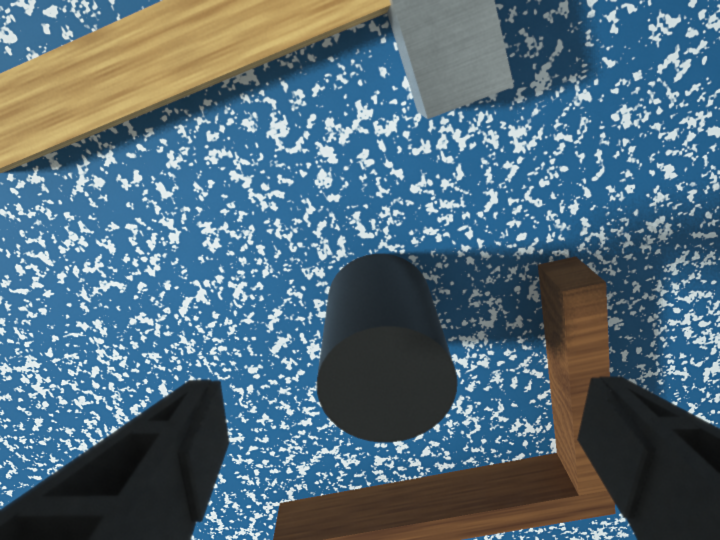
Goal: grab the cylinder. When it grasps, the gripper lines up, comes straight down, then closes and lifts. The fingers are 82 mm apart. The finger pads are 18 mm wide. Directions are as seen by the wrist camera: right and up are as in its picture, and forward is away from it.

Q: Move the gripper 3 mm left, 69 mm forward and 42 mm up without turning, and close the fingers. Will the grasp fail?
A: Yes.
